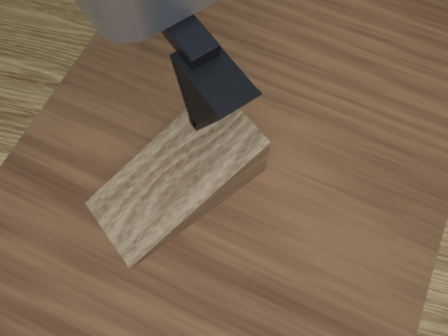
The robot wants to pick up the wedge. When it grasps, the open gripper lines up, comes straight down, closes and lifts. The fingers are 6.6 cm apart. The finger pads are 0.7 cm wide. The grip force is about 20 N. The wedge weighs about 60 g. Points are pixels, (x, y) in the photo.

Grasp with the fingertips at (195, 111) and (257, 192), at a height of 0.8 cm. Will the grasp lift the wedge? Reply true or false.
true
